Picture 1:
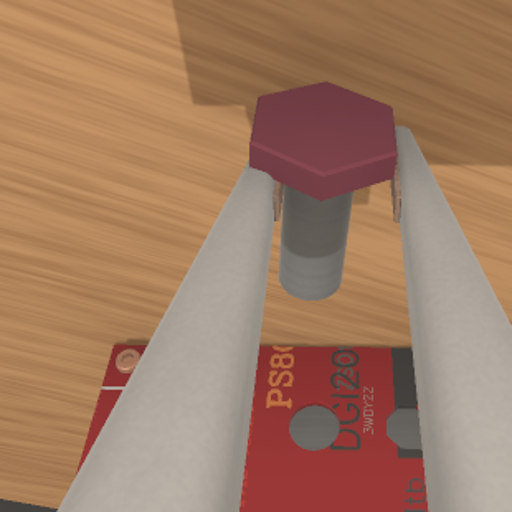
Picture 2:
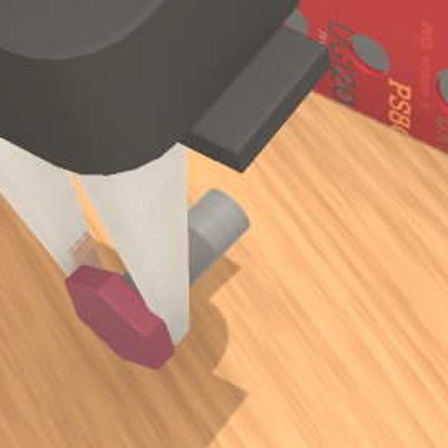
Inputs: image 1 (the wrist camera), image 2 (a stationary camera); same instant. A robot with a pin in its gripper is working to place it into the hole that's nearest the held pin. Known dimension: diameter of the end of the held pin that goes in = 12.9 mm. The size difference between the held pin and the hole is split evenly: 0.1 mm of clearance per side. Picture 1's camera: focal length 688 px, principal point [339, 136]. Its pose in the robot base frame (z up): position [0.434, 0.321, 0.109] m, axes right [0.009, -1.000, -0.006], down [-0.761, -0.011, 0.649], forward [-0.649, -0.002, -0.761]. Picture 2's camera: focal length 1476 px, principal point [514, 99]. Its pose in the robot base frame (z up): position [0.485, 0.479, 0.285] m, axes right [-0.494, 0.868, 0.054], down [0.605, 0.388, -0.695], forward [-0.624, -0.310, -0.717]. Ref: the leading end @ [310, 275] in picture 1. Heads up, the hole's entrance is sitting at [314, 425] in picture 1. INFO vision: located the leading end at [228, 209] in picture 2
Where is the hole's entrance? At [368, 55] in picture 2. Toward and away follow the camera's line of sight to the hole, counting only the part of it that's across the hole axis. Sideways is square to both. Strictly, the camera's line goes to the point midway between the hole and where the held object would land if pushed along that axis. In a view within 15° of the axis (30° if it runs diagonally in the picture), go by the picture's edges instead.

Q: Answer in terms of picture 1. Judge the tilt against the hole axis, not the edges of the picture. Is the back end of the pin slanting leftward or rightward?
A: It slants rightward.

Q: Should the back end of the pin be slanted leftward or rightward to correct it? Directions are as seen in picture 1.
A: It should be slanted leftward.

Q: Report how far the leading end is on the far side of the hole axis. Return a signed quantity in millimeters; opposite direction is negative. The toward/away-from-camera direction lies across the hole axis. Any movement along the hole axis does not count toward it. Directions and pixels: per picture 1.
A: 2.1

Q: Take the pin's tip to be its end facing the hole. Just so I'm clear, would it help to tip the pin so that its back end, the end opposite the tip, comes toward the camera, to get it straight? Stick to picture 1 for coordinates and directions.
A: Yes

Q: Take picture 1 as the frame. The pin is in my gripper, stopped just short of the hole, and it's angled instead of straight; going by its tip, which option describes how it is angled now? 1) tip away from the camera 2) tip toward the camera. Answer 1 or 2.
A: 2

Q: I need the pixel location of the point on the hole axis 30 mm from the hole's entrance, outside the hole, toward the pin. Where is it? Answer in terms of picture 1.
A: [312, 360]

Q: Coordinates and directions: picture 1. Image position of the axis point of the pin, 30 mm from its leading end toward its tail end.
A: [321, 159]

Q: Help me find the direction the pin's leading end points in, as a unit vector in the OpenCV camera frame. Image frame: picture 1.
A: [-0.09, 0.80, 0.59]

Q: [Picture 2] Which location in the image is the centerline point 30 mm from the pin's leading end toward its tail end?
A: [136, 300]

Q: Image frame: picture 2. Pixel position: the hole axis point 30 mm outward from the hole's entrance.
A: [298, 128]

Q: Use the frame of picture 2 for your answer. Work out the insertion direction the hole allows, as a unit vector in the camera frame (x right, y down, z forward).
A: [0.49, -0.61, 0.62]

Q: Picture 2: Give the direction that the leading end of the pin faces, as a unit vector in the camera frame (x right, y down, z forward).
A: [0.56, -0.62, 0.54]

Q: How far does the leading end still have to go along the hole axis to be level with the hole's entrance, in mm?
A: 57.7 mm

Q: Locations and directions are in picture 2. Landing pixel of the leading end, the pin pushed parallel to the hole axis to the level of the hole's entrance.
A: [368, 61]

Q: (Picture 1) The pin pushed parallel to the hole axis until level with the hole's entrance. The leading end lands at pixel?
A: [314, 417]
